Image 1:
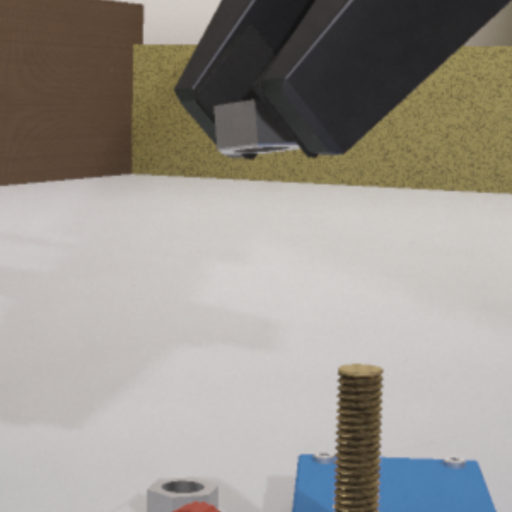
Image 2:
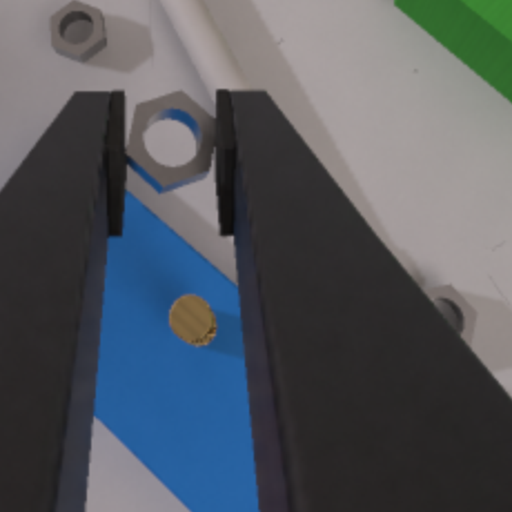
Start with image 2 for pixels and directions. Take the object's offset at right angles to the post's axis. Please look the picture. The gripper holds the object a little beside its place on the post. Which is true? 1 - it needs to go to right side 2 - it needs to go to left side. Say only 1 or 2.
1
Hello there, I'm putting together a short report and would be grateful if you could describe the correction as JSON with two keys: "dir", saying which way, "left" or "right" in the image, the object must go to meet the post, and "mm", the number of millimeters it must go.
{"dir": "right", "mm": 1.4}
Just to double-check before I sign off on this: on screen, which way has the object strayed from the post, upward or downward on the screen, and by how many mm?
Upward, 22.6 mm
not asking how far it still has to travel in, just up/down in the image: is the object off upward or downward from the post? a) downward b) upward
b
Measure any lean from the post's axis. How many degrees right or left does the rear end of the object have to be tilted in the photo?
9° left.
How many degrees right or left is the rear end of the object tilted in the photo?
9° right.
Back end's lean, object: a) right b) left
a
